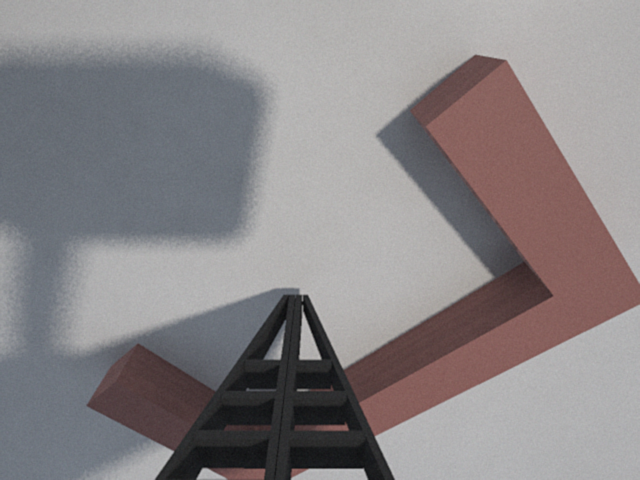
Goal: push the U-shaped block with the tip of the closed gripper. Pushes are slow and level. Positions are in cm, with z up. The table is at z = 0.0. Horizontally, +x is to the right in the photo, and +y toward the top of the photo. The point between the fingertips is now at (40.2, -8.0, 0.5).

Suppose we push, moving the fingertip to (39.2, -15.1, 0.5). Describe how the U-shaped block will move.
It slides, and turns counterclockwise by about 10° (seen from above).
